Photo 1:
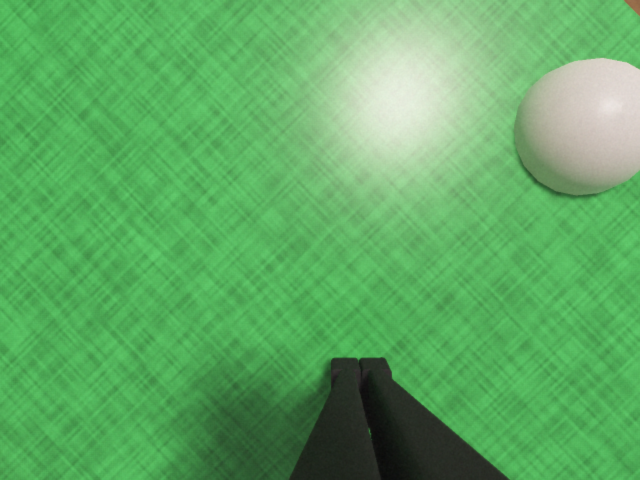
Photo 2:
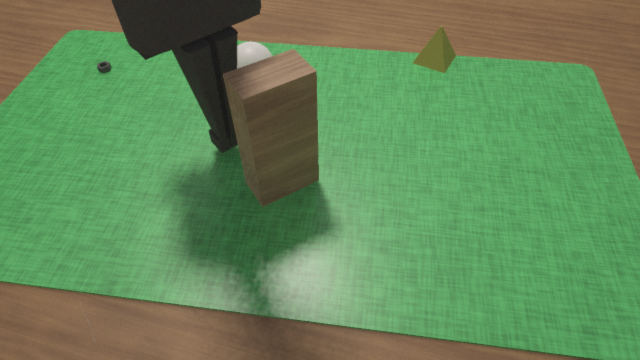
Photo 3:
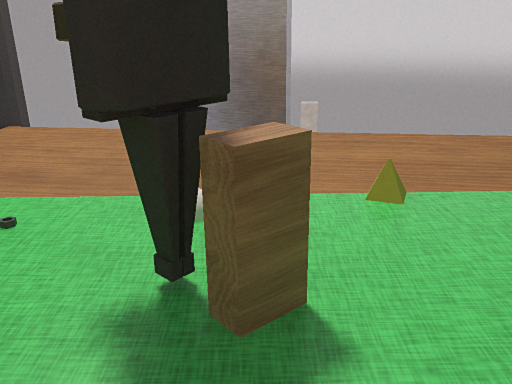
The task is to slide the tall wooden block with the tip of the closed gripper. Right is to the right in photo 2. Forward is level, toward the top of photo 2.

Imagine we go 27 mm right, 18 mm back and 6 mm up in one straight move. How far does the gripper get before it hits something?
About 28 mm
